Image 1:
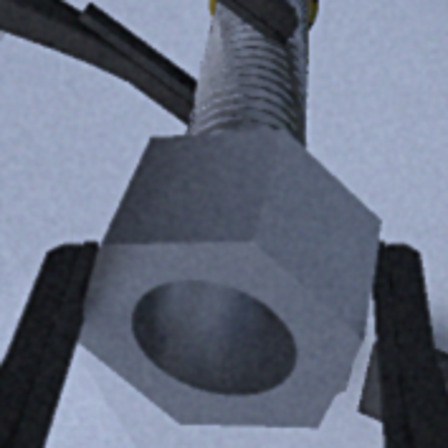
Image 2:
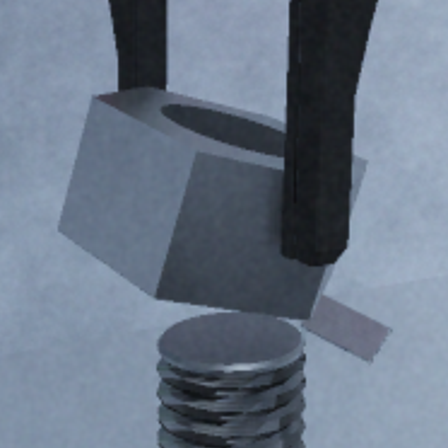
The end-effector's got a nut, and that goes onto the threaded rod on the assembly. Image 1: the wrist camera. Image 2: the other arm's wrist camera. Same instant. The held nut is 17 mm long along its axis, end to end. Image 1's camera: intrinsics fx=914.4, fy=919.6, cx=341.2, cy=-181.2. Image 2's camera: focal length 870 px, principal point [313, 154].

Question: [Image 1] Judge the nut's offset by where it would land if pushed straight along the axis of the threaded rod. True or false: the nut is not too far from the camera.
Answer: True
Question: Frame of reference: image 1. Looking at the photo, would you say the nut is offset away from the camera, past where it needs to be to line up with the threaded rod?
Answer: No
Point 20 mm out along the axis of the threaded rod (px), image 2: [233, 185]
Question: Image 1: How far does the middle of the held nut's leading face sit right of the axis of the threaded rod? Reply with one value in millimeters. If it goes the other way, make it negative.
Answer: +1.9
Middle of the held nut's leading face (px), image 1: [249, 222]
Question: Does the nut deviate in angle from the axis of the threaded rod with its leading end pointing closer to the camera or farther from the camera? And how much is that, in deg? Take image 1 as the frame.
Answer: Closer, 13 deg
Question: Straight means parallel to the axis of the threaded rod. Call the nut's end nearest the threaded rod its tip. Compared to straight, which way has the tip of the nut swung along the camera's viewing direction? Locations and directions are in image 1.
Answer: Toward the camera
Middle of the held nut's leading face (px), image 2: [202, 256]
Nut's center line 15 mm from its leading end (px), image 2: [235, 146]
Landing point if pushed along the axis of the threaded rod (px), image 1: [254, 173]
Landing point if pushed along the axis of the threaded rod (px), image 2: [202, 336]
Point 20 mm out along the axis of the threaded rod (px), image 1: [225, 293]
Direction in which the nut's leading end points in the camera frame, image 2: [-0.30, 0.94, 0.18]
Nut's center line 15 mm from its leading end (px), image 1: [217, 324]
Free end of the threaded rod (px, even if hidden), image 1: [239, 192]
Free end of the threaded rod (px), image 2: [232, 336]
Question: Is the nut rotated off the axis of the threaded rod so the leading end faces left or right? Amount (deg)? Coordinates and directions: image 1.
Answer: Right, 9 deg
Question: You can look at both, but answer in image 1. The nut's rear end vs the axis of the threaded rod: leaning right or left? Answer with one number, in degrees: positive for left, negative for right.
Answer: +9
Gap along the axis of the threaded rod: 10.7 mm
